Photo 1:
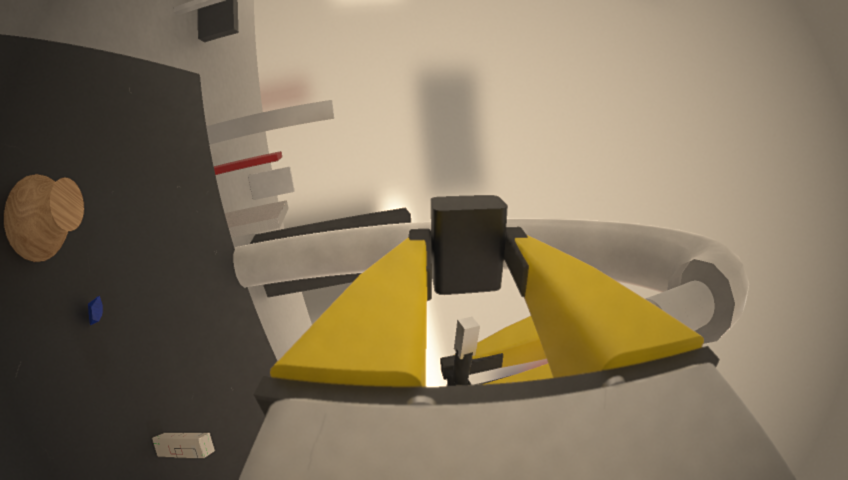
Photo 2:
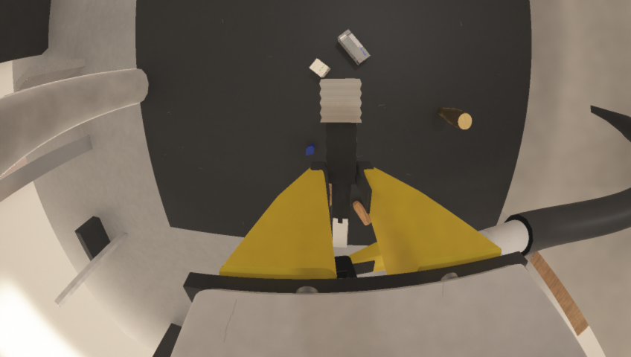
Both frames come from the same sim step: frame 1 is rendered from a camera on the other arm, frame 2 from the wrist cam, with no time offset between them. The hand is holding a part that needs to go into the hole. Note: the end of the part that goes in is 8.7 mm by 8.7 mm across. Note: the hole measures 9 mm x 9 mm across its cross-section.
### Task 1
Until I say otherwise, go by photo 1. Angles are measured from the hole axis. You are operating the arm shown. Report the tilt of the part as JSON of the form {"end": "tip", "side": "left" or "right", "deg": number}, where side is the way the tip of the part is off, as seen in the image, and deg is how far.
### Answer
{"end": "tip", "side": "right", "deg": 3.7}
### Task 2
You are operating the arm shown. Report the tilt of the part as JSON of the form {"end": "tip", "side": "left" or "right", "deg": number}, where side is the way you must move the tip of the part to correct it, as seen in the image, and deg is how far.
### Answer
{"end": "tip", "side": "left", "deg": 3.7}
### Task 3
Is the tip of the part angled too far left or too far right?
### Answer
Too far right
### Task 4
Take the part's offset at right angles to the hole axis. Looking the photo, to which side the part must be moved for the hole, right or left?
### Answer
Right
